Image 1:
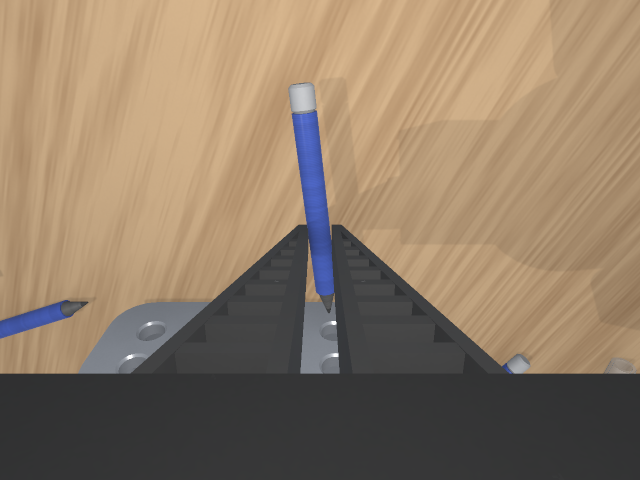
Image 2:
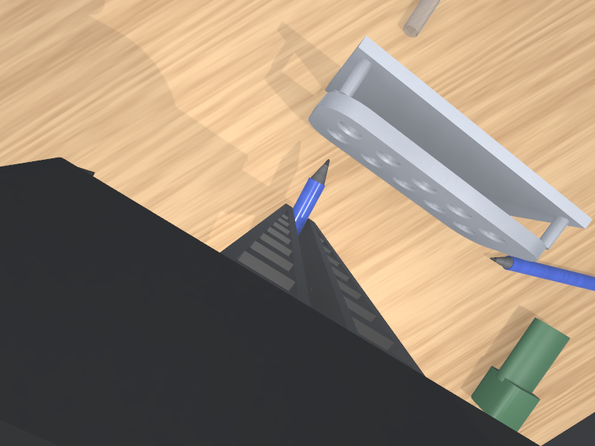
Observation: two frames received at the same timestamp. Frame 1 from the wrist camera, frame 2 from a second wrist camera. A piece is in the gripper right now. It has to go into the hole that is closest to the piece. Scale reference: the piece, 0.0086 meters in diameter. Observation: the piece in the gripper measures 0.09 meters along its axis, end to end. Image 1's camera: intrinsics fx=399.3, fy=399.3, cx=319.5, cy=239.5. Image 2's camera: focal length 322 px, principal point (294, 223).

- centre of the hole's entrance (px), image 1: (333, 330)
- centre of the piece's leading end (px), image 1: (329, 312)
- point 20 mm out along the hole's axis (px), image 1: (334, 293)
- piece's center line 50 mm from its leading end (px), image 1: (315, 200)
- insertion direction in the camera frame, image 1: [0.00, 0.88, 0.48]
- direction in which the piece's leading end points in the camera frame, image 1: [0.11, 0.90, 0.42]
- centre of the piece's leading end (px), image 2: (329, 159)
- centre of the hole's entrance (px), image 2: (338, 136)
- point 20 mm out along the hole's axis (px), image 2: (313, 172)
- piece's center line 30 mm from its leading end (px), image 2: (298, 216)
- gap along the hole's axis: 11.2 mm
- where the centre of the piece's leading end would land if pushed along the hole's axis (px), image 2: (342, 139)
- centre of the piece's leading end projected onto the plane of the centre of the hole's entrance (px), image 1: (328, 333)
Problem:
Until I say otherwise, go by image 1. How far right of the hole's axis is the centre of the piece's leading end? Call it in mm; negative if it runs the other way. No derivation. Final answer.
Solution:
-2.2
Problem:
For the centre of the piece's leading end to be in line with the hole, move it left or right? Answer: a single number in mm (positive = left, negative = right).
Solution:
-2.2
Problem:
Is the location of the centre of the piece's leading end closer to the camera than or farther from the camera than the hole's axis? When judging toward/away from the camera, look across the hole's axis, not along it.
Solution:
closer
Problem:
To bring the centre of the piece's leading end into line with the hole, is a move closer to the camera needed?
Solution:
no
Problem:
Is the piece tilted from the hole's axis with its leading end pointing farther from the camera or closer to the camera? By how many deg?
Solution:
closer, 4 deg
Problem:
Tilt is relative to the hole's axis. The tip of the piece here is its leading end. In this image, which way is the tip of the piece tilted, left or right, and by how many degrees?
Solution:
Right, 7 degrees
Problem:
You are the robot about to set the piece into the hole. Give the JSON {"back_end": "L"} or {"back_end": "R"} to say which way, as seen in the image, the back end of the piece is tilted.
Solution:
{"back_end": "L"}
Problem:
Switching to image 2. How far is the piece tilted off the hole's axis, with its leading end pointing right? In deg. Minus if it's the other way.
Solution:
-6
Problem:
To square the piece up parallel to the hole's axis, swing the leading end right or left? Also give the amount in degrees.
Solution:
right, 6 deg
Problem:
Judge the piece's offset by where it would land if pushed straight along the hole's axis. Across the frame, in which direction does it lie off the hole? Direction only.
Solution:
right
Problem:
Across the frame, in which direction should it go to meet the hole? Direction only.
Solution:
left
